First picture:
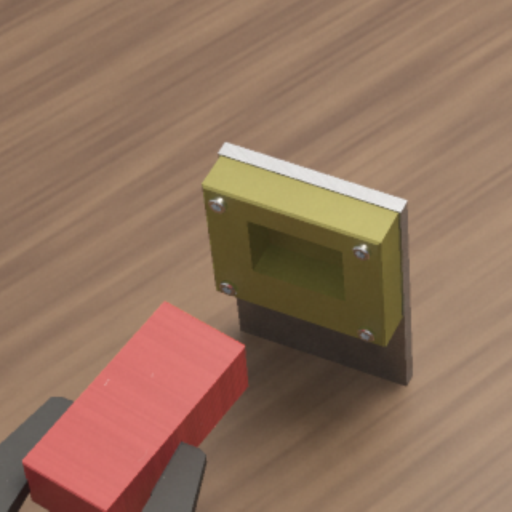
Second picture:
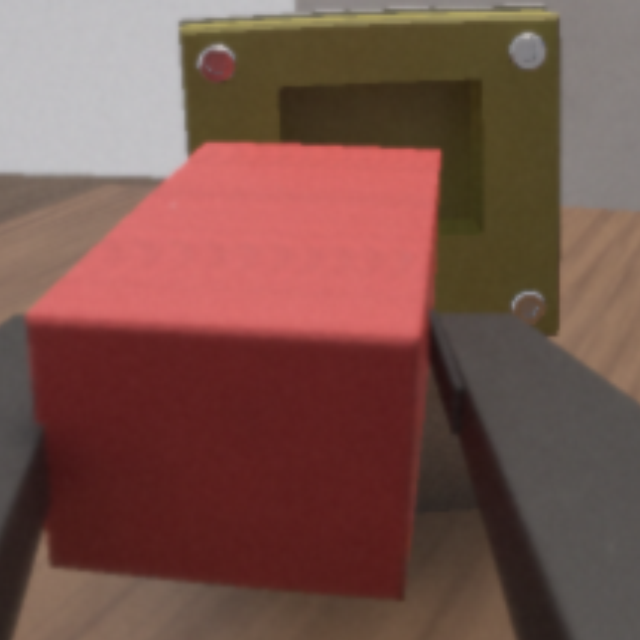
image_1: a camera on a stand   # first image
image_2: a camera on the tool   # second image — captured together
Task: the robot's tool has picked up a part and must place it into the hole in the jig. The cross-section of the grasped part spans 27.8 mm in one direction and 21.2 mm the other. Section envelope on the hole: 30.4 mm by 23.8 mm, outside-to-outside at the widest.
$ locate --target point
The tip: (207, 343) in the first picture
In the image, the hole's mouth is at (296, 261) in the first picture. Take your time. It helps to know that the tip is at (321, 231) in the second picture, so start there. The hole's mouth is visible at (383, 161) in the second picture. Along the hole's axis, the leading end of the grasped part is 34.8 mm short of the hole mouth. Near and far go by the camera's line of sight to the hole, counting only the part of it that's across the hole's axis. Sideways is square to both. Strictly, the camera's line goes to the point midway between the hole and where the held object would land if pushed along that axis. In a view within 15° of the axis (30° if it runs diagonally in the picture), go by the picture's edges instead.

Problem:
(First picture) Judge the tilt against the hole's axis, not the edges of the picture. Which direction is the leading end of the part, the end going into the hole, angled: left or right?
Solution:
right

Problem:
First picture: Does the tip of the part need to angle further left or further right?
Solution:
Further left

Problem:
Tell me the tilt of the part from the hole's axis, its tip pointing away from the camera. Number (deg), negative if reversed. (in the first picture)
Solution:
-6

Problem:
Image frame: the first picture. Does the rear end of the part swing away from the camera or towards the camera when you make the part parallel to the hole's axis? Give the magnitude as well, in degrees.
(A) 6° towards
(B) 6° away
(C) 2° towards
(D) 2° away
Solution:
A

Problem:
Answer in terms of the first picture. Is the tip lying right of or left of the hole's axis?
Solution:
Left

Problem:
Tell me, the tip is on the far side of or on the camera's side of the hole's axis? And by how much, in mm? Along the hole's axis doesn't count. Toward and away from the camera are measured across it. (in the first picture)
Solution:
Far side, 6.0 mm

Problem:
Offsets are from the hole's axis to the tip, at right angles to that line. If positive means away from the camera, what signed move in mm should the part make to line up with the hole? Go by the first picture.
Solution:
-6.0 mm

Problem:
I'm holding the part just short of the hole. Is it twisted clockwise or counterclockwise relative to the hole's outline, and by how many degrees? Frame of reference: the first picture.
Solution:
Clockwise, 3 degrees.

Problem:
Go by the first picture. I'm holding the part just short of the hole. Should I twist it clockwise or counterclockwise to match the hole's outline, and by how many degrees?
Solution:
Counterclockwise, 3 degrees.
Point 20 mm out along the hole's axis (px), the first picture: (265, 311)
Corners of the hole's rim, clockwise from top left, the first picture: (246, 220), (342, 251), (345, 301), (252, 270)
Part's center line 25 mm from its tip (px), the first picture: (152, 407)
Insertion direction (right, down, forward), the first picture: [0.32, -0.67, 0.67]
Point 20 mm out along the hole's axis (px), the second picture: (397, 187)
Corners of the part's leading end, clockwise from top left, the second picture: (210, 145), (436, 153), (429, 316), (213, 305)
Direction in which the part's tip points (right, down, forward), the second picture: [0.17, -0.36, 0.92]
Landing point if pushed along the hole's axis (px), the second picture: (311, 177)
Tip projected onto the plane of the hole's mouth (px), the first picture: (263, 254)

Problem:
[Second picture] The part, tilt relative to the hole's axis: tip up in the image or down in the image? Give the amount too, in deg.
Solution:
Up, 3°

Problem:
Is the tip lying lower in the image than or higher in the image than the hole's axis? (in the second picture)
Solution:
Lower

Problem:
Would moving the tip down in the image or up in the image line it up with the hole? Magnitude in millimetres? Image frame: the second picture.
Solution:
Up, 2.6 mm

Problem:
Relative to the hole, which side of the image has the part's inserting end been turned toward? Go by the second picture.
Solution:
Right

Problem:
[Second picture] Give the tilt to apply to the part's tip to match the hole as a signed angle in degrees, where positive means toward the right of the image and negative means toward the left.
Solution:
-9°
